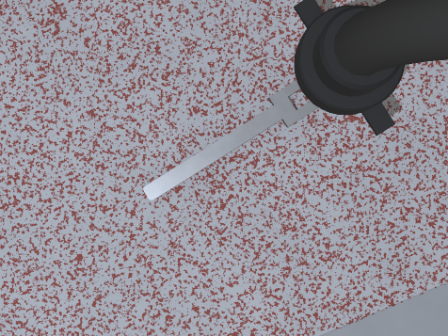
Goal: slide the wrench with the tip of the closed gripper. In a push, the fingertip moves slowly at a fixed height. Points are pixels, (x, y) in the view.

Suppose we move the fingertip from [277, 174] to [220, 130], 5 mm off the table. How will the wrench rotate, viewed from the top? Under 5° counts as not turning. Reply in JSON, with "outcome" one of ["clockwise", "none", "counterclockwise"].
{"outcome": "none"}
